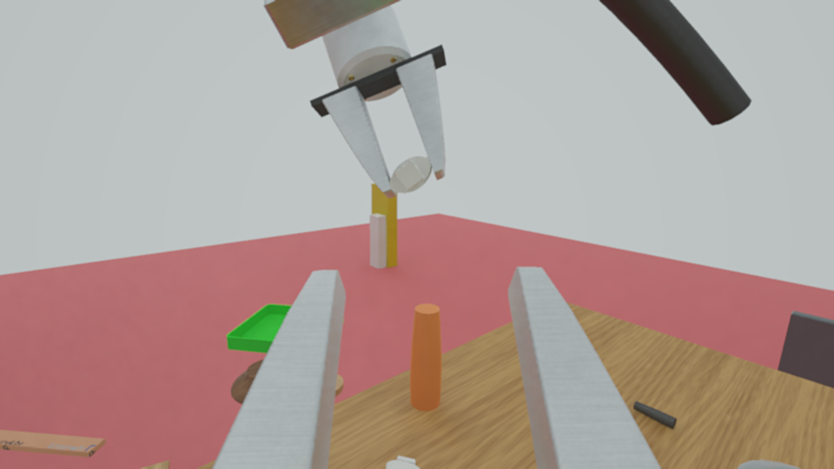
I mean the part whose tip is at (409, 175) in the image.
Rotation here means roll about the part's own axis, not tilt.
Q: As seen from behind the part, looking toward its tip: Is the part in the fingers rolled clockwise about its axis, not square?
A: yes
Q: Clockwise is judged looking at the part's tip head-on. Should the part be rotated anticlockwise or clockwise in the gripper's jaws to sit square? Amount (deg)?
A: clockwise, 16°
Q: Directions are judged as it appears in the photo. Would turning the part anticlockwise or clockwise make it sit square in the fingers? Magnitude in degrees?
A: clockwise, 16°
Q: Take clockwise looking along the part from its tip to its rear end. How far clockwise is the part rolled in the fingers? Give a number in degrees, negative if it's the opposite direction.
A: -16
